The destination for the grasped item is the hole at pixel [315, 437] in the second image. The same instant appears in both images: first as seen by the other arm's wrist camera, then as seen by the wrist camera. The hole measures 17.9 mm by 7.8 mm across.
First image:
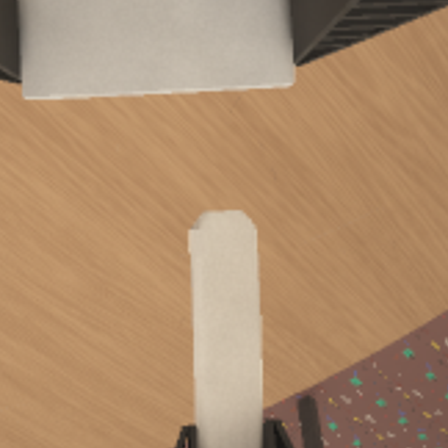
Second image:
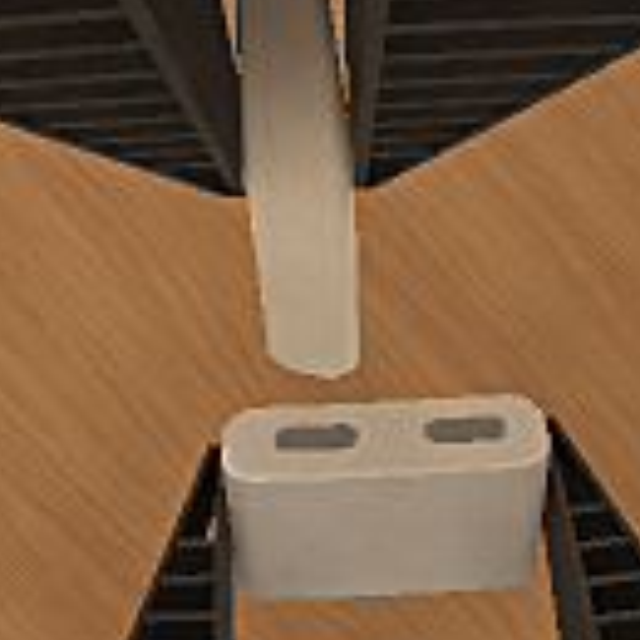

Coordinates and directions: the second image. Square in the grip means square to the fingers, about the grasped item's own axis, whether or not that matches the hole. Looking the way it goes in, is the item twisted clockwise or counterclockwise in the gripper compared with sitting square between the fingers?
It's twisted clockwise in the gripper.
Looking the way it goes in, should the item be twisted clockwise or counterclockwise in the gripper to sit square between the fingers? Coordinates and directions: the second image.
It should be twisted counterclockwise in the gripper.
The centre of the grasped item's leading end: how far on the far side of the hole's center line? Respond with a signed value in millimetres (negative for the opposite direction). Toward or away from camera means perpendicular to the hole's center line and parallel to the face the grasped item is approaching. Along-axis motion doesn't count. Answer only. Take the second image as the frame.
-12.9
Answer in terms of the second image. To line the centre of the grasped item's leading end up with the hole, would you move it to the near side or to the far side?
far side
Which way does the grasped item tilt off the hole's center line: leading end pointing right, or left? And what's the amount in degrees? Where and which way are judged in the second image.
right, 1°
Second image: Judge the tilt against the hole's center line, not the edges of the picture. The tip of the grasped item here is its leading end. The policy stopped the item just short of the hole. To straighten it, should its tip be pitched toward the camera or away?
Its tip should be pitched toward the camera.
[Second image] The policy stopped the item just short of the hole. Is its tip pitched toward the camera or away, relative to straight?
Its tip is pitched away from the camera.
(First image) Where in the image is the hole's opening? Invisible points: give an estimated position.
(215, 88)
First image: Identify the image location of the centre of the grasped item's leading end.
(222, 211)
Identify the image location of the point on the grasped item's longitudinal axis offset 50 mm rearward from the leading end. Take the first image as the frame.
(229, 421)
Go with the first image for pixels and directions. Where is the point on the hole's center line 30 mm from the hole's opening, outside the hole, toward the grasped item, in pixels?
(219, 206)
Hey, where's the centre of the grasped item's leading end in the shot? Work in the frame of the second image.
(314, 366)
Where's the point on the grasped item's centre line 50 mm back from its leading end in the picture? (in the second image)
(298, 168)
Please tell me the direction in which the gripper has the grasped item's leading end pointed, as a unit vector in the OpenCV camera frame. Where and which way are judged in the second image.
[0.13, 0.69, 0.71]
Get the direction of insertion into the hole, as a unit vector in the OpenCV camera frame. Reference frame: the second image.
[0.10, 0.88, 0.47]
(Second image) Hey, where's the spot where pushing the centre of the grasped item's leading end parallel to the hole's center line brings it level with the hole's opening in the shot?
(320, 480)
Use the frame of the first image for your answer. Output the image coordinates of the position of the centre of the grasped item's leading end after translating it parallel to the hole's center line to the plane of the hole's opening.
(218, 91)
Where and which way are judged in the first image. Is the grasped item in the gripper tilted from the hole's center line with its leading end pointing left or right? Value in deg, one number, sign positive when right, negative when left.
-2
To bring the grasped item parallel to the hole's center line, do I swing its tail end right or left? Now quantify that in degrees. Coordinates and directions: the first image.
left, 2°
